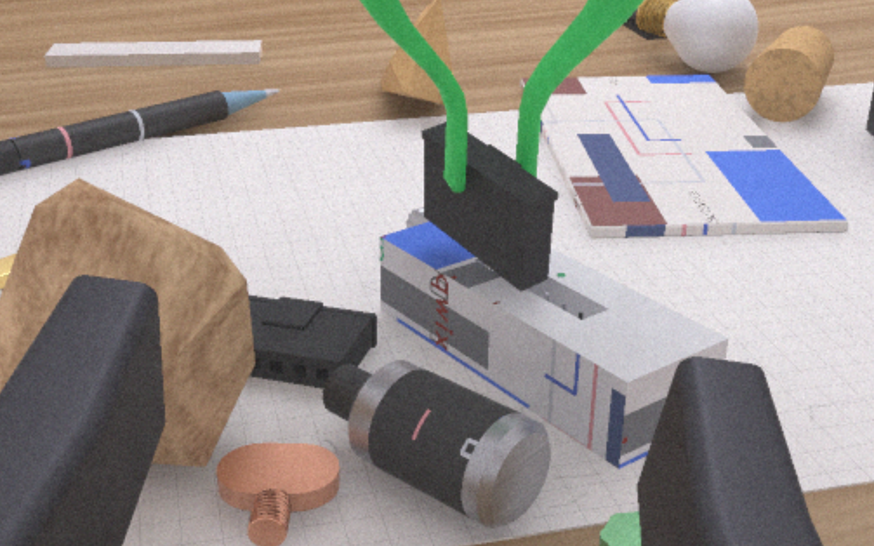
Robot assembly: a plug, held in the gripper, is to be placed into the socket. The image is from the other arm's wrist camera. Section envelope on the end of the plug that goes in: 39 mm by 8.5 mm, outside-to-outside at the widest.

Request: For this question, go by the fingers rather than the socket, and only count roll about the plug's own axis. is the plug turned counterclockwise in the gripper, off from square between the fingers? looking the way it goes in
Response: yes
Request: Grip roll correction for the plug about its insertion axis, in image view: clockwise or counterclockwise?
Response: clockwise
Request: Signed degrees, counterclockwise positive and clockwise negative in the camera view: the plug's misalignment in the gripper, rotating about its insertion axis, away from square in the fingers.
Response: 24°
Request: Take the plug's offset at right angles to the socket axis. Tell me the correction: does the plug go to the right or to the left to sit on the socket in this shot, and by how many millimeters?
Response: To the right, 14.0 millimeters
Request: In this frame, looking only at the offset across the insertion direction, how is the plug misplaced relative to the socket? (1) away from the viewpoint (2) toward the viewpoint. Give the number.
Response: 1
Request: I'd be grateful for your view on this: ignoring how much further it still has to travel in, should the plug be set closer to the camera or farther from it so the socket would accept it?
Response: closer
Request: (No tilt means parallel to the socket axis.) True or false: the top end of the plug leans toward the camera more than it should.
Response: True
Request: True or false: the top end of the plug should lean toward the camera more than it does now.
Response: False
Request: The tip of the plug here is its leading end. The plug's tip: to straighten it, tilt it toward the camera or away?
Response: Toward, by 10°.
